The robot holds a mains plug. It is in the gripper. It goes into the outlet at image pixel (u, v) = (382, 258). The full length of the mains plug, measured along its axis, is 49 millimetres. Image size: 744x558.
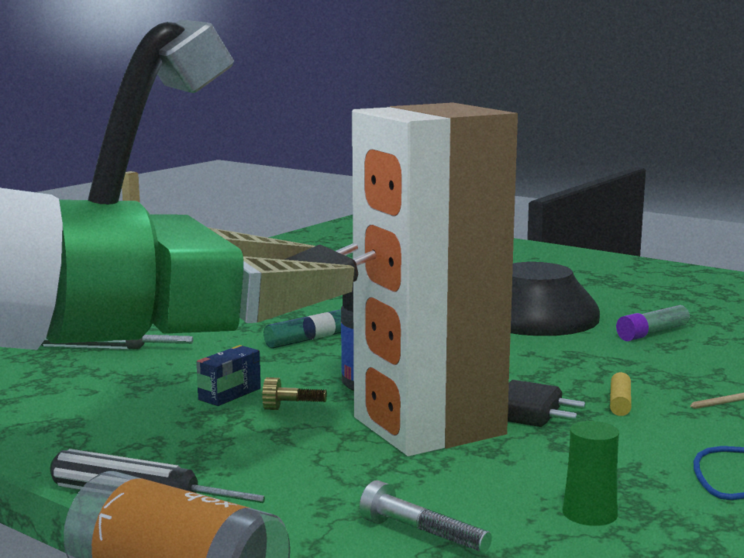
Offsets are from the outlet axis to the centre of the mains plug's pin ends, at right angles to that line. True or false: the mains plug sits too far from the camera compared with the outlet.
True

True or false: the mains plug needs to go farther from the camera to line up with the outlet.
False

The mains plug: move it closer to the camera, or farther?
Closer

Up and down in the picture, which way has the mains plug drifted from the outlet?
Up

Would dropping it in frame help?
Yes

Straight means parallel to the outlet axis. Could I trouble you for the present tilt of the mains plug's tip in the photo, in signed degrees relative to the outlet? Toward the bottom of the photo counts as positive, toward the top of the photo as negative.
-15°

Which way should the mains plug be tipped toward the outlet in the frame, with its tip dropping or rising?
dropping
